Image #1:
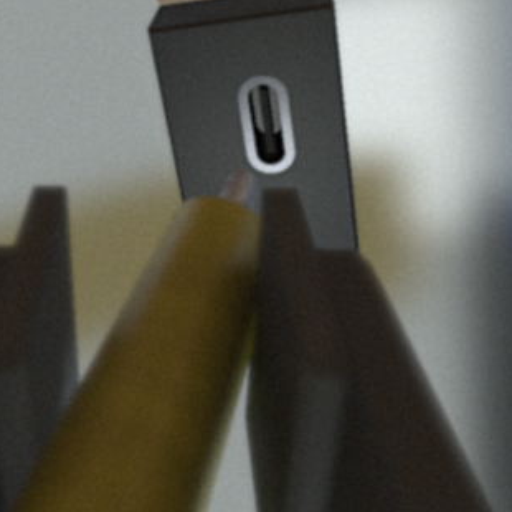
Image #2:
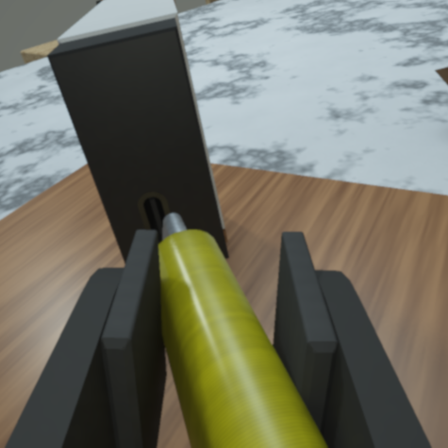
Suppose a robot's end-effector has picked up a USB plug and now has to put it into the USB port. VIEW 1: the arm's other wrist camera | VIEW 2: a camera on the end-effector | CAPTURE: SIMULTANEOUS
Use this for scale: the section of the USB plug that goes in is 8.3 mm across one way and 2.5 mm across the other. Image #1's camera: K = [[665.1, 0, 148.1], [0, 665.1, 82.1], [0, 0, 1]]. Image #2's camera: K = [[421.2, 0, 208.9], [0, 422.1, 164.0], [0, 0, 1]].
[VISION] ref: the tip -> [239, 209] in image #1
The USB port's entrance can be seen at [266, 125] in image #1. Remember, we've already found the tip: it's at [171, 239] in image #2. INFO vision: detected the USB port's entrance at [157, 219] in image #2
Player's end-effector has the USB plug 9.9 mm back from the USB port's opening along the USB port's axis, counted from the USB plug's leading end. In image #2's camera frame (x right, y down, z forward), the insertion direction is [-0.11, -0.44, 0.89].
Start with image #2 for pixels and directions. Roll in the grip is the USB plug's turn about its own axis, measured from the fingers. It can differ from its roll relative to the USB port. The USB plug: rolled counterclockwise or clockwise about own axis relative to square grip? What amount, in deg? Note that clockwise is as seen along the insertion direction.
clockwise, 3 degrees
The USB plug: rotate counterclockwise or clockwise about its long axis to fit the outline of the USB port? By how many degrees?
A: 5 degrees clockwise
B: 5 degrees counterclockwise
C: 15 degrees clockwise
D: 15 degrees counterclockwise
D
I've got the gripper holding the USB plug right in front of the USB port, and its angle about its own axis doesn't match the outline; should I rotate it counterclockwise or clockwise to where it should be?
Rotate it 15° counterclockwise.
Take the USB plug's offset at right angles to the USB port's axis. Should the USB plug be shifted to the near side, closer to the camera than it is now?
No
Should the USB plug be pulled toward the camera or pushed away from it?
pushed
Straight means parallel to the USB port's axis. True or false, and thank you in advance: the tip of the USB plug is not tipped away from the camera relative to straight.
False
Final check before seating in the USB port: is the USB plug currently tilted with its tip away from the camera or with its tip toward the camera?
It is tilted with its tip 3° away from the camera.
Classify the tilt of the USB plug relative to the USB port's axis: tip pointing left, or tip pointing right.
left
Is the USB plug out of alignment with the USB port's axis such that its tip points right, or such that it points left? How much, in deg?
left, 11 degrees
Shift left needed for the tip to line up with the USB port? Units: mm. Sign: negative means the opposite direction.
2.0
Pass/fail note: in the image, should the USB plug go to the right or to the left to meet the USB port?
To the left
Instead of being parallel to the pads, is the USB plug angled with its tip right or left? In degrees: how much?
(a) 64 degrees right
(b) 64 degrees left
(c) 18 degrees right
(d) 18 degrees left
d
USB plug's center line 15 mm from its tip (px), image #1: [188, 336]
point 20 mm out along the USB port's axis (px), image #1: [268, 251]
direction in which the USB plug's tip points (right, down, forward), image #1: [0.34, -0.39, 0.86]
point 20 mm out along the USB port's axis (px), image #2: [157, 316]
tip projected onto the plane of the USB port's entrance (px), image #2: [169, 200]
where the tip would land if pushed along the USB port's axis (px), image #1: [242, 154]
